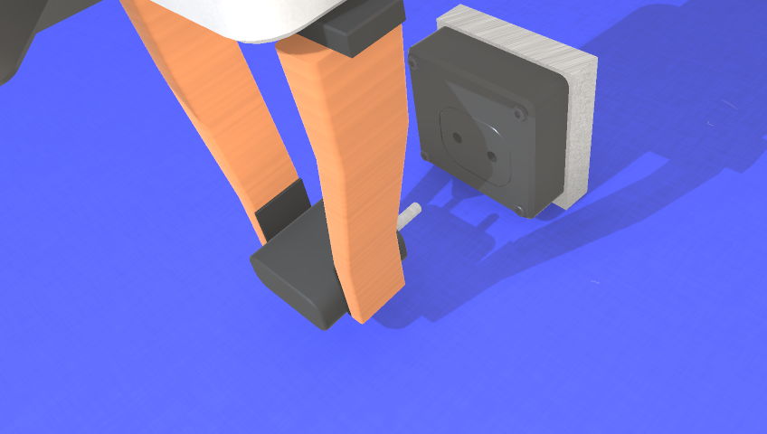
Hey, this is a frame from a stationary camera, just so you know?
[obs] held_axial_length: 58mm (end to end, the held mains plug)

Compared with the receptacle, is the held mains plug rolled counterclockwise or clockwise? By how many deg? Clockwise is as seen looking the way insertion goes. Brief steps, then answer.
Across its leading end, its midline runs from [378, 183] to [422, 208]
Matched to the receptacle, that would run from [378, 183] to [422, 208]
So it's rolled about 0°
Final answer: 0°
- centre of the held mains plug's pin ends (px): [400, 195]
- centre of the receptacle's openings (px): [474, 147]
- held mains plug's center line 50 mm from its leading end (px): [303, 278]
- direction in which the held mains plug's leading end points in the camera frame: [0.69, -0.60, 0.41]
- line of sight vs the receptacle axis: 57°
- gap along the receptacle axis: 39.7 mm
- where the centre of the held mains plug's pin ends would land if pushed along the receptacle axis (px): [470, 143]
